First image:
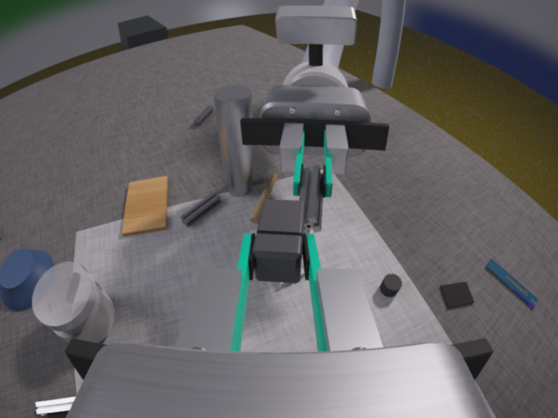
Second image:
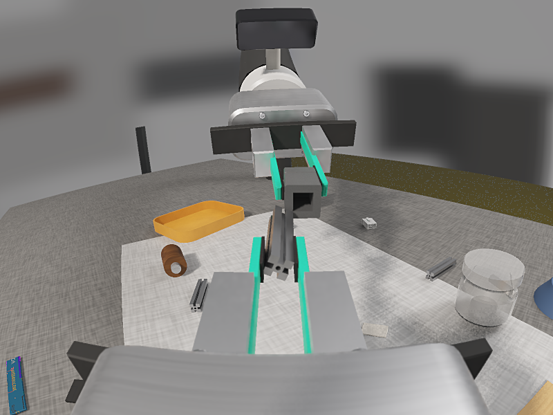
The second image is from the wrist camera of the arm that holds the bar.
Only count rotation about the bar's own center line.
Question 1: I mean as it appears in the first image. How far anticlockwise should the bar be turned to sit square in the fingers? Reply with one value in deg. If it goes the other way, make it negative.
-22
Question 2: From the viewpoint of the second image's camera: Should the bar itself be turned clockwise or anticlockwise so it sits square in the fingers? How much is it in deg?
anticlockwise, 22°
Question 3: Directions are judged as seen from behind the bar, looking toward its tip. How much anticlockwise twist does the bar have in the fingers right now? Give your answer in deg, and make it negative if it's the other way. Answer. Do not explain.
-22
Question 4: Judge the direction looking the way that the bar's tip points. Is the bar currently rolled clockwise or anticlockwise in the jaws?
clockwise
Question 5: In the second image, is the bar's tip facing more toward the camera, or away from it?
away
